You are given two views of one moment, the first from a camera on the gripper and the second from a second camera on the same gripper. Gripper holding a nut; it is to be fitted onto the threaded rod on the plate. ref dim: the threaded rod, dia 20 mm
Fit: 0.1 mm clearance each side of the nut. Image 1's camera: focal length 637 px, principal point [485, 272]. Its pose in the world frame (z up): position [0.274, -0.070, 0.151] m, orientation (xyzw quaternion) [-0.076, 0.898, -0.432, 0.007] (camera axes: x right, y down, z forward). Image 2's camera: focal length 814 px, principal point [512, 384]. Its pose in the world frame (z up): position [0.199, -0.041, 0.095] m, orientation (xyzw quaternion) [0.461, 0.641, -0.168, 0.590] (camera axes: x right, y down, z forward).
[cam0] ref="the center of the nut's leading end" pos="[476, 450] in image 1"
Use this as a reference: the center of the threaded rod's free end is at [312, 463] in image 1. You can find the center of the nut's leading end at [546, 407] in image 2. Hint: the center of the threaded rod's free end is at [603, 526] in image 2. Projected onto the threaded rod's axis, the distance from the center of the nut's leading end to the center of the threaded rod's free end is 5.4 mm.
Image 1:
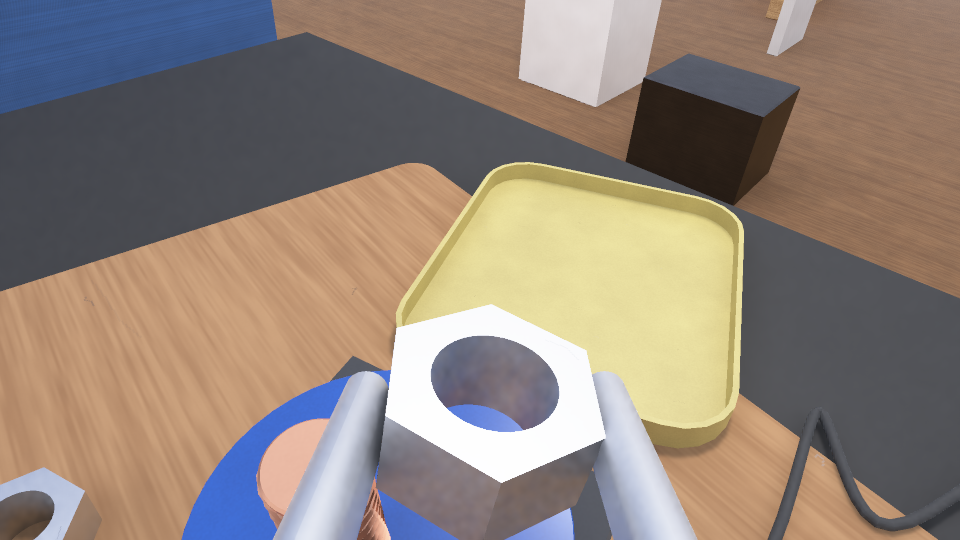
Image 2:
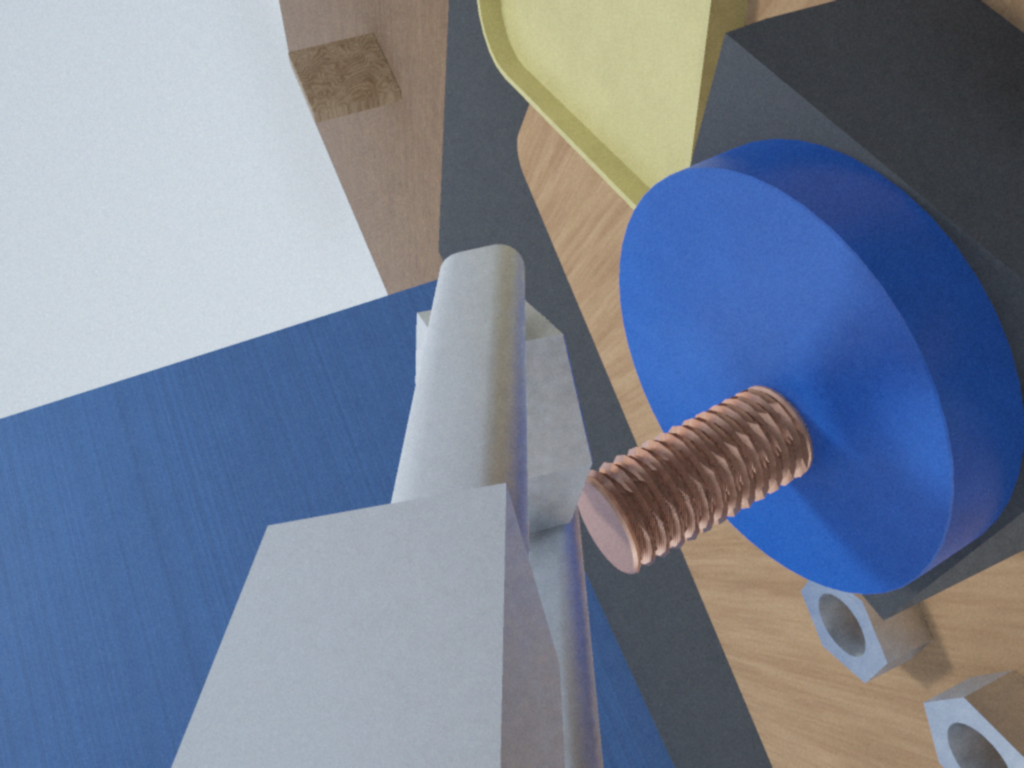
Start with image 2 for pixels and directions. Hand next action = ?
Tilt the nut's tail end 13.3° down in the image, pivoting on its leading end. Move the nut 22.0 mm down in the image and 18.7 mm away from the camera. Then slide it straight on.
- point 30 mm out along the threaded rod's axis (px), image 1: [273, 357]
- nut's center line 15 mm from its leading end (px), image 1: [493, 388]
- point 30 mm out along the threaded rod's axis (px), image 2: [455, 609]
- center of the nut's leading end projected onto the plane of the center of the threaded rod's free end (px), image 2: [574, 393]
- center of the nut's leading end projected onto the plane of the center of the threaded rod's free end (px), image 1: [476, 466]
